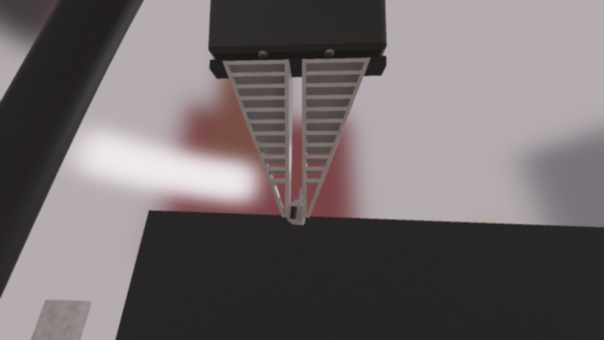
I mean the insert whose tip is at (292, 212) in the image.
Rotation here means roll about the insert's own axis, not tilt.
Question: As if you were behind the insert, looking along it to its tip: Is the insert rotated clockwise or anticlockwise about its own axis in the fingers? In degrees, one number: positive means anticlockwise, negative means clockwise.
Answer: 5
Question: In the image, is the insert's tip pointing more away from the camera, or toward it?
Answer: Toward
